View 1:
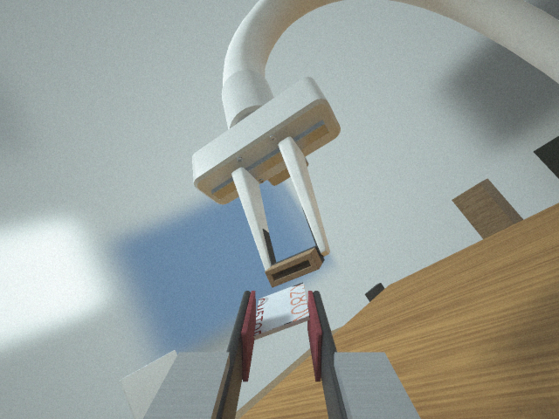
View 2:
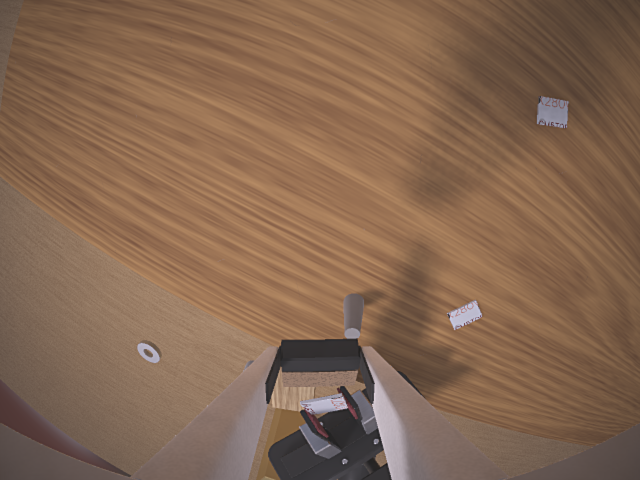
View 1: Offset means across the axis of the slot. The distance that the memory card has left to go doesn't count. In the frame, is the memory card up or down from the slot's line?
It's down from the line in the frame.

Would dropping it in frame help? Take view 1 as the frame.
No

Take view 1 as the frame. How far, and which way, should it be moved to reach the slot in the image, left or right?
3.8 mm left

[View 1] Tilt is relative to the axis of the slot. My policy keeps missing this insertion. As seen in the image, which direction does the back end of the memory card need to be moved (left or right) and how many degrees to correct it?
Left, 17 degrees

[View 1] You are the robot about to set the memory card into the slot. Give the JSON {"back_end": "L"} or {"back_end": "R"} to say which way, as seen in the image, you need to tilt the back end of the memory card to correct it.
{"back_end": "L"}

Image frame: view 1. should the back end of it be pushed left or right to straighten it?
left

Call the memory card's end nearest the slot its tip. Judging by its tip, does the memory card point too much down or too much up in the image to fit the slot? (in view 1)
up

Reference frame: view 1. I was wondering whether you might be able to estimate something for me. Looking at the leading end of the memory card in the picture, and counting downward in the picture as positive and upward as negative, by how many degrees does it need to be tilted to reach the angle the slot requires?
+4°

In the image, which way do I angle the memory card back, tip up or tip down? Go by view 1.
Tip down

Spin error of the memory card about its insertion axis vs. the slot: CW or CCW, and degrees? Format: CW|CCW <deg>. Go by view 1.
CW 5

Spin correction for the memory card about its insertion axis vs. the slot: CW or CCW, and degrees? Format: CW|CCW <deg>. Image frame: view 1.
CCW 5

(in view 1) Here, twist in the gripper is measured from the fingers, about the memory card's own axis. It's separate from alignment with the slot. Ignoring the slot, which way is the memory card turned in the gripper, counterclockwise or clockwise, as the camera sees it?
It's turned counterclockwise in the gripper.
